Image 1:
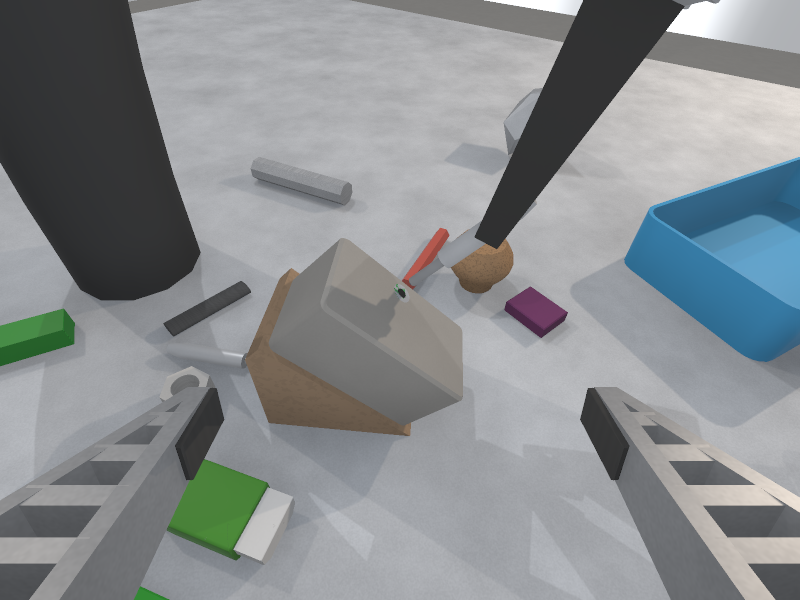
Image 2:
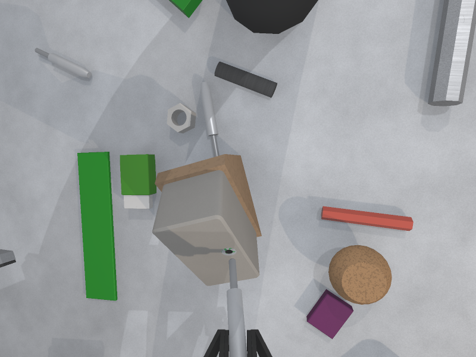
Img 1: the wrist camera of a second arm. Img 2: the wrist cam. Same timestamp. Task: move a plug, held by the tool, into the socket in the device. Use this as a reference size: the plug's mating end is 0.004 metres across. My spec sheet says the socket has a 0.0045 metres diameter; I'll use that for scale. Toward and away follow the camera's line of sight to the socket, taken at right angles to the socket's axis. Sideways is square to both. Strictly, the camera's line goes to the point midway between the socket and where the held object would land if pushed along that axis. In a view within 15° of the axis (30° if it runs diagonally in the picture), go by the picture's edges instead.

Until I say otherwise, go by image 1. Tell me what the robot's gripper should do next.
Swing the plug's tail end 3° toward the viewer, pivoting on its tip. Move the plug 1.4 mm toward the bottom of the picture and 1.6 mm toward the viewer. Then push it straight in.
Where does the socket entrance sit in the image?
(401, 293)
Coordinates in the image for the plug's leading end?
(411, 282)
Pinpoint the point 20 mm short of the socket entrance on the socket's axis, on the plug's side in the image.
(437, 269)
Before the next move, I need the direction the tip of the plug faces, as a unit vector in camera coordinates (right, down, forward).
[-0.71, 0.49, 0.50]
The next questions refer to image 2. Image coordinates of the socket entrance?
(228, 251)
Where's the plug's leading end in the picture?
(232, 259)
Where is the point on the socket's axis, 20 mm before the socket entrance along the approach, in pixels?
(228, 285)
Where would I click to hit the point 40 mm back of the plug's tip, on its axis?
(237, 338)
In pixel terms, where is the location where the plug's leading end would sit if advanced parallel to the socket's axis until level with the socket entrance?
(232, 250)
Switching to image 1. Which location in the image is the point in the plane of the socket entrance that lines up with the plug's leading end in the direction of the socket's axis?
(401, 289)
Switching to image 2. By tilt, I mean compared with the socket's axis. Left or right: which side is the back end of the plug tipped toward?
Right
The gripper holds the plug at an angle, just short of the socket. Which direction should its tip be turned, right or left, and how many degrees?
Right, 3 degrees
